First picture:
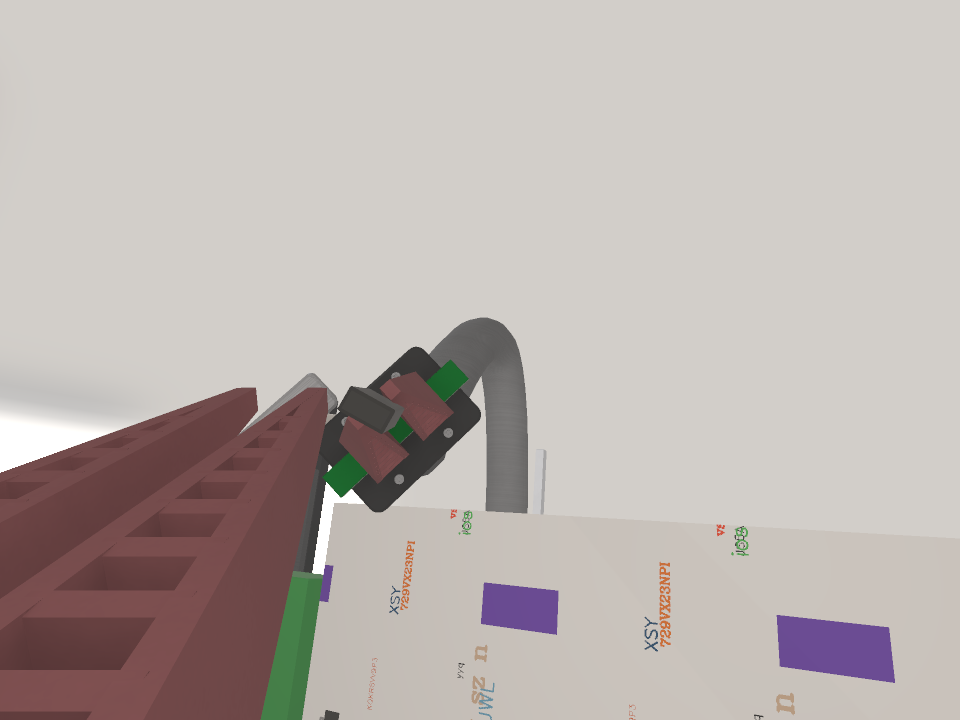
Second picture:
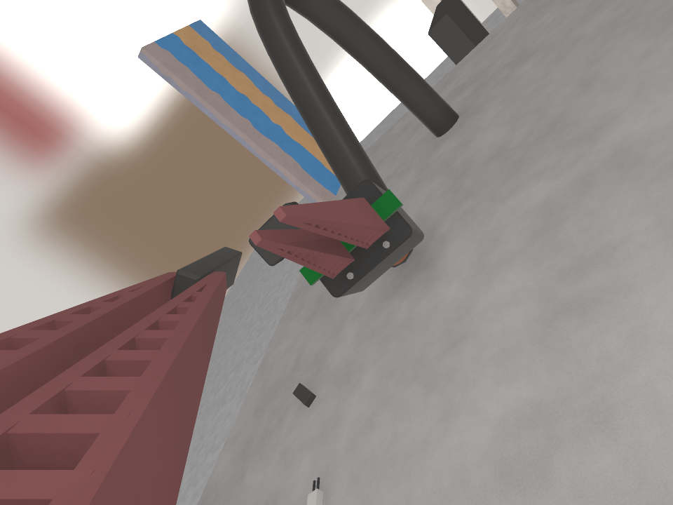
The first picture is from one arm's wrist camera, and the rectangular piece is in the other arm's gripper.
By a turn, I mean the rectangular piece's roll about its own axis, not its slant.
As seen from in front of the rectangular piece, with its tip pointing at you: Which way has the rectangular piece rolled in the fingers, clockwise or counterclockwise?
counterclockwise
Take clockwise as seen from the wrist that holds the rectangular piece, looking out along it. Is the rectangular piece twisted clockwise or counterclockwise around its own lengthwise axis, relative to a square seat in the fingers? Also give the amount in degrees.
clockwise, 18 deg
